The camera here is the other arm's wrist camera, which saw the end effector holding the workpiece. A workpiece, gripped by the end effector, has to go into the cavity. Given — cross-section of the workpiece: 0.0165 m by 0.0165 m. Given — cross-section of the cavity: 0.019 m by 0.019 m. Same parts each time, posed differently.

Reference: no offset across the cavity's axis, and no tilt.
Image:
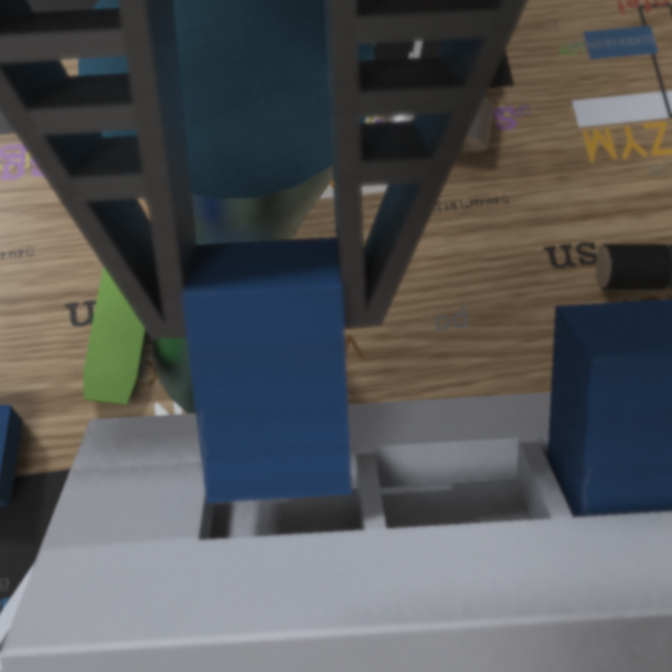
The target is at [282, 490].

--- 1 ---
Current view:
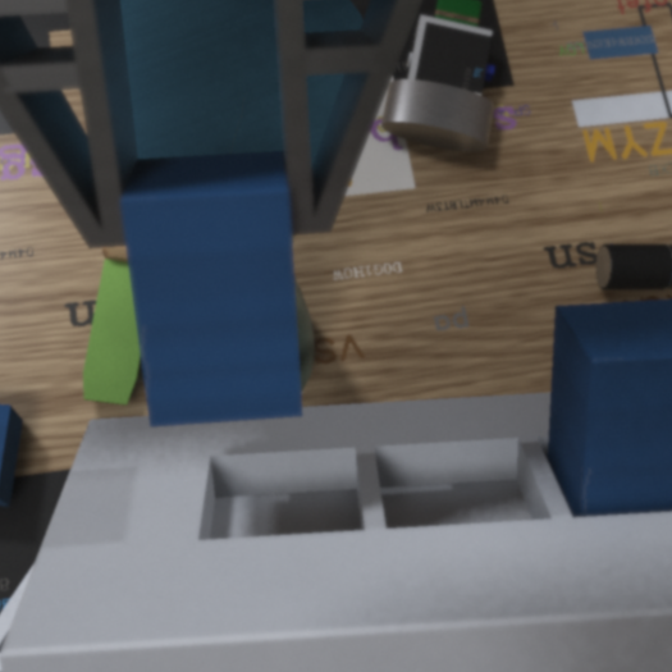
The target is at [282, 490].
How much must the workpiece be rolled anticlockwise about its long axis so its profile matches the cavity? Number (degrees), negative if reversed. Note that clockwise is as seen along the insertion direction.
-2

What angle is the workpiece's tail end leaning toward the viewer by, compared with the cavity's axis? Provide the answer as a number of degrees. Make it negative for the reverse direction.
1

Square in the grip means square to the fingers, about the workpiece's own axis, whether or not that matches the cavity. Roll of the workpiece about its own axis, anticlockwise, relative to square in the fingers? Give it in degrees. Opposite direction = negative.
0

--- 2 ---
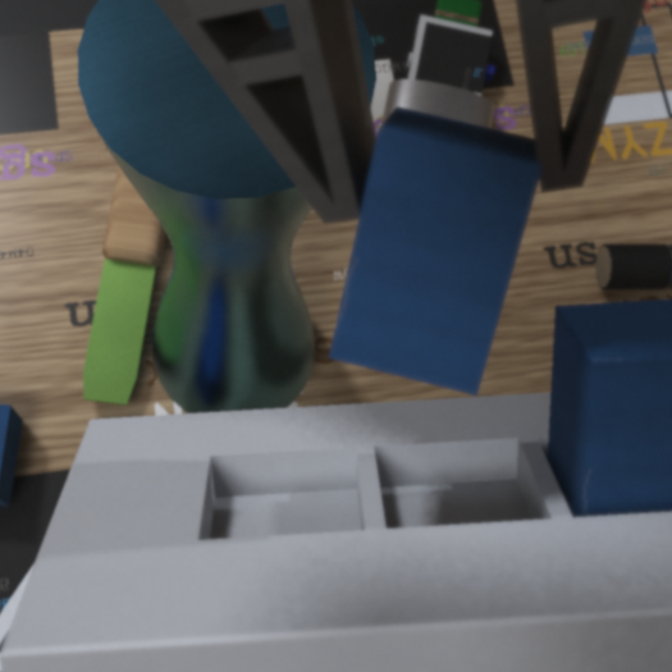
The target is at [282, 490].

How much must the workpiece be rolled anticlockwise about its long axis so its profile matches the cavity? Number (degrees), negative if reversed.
12

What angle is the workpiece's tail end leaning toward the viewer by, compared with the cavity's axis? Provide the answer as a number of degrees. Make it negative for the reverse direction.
-1

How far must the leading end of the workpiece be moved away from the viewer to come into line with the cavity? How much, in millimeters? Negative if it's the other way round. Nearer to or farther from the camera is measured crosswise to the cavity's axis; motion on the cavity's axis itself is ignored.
-1

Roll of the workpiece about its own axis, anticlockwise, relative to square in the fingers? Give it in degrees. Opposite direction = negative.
3

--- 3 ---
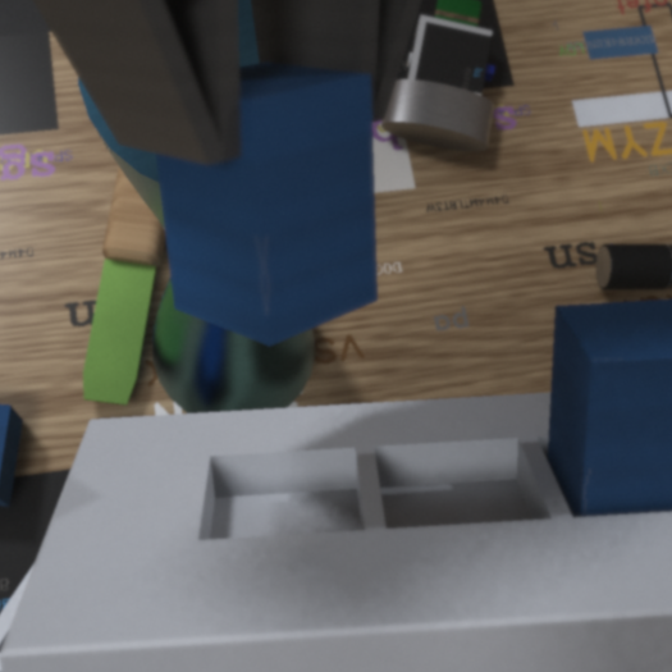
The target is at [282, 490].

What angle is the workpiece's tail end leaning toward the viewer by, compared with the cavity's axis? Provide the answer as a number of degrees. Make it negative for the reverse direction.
0

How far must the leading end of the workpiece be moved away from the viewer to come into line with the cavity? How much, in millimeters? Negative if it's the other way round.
-2

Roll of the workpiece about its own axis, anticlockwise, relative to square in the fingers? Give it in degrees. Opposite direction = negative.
0

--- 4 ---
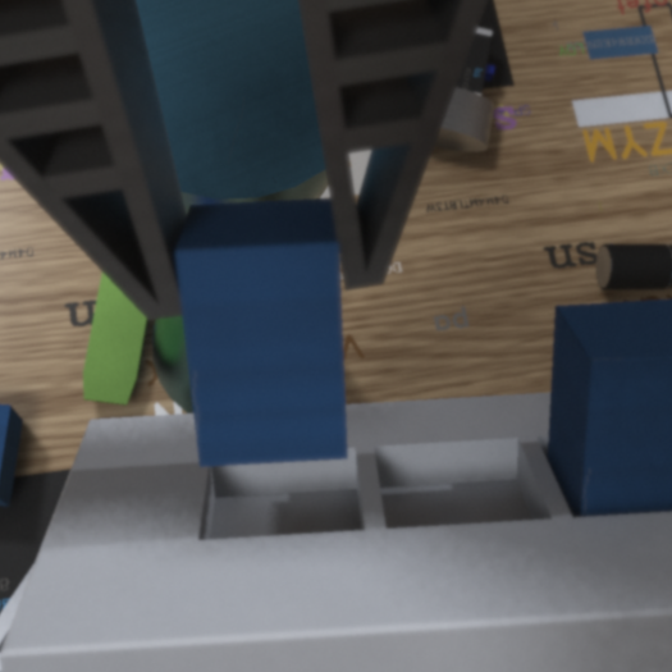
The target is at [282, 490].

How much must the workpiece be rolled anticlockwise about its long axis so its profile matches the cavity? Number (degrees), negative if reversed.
0

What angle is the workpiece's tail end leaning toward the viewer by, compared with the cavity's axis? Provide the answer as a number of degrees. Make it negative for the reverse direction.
0

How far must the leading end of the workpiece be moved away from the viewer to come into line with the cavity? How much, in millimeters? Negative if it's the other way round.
0

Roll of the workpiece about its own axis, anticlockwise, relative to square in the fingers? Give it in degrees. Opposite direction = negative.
1

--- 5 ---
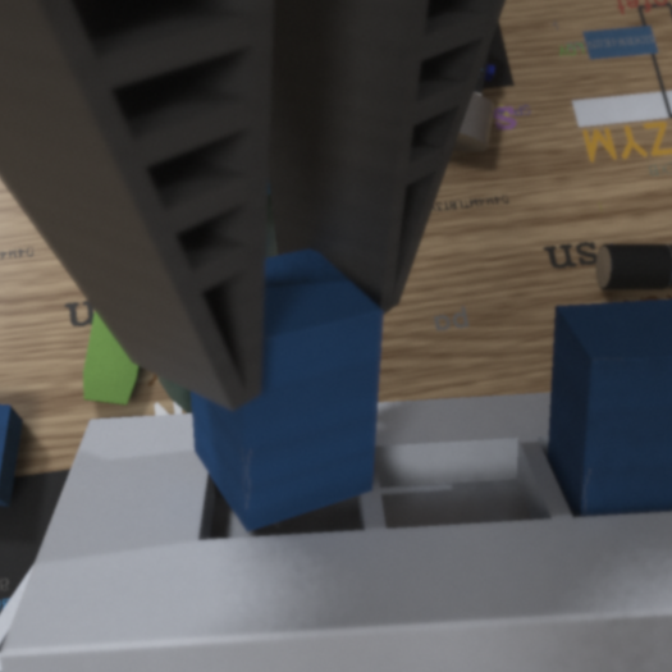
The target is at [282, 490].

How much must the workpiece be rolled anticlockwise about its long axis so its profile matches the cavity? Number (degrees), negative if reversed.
-25

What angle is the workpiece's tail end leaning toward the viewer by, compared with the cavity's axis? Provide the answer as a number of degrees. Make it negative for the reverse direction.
9

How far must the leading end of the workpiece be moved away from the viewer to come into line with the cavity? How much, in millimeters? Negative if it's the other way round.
-2

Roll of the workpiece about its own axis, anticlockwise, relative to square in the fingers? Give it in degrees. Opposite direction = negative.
-24

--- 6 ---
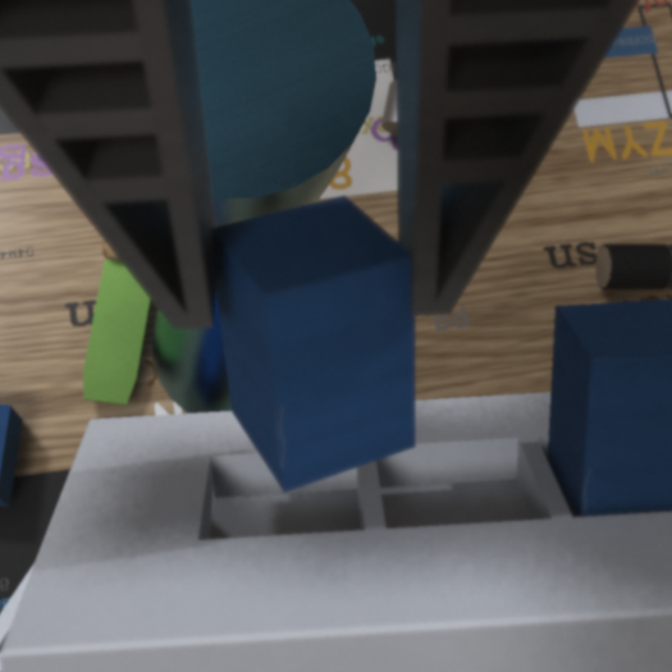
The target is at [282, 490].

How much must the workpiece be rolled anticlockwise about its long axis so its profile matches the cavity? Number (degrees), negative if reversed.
-23

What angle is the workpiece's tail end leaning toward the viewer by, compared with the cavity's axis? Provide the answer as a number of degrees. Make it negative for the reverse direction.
10

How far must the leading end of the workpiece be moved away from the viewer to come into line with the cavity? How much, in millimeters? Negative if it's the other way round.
0

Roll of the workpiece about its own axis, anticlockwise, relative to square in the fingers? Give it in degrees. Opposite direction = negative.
23

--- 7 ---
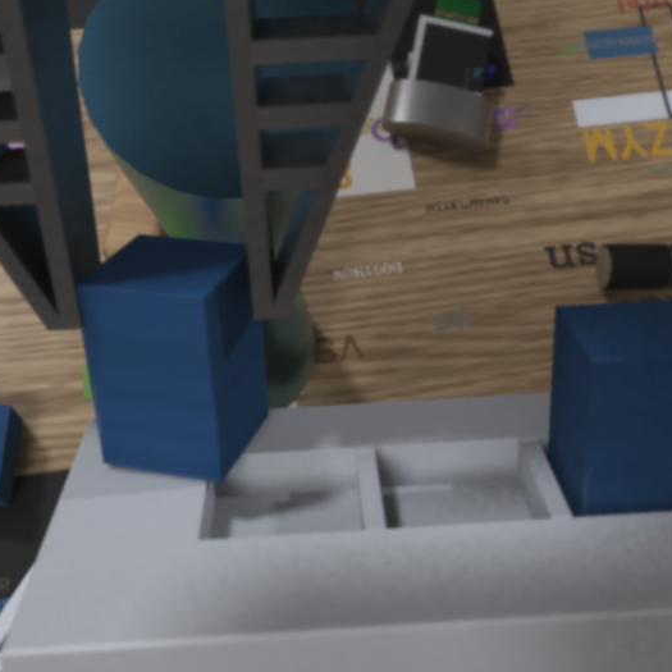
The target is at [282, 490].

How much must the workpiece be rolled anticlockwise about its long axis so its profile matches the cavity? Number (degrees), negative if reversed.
20

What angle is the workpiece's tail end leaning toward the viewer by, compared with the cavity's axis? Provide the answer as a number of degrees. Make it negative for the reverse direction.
4

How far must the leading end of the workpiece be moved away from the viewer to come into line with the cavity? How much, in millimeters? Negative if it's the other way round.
-14

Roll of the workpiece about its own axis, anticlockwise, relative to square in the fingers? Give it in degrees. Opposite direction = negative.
-20
